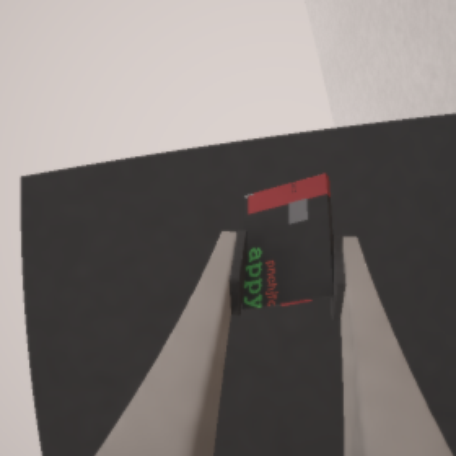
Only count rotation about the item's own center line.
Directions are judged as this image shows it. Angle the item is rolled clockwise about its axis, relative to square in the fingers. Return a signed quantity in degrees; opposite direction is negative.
-28
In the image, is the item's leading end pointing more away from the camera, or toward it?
Away
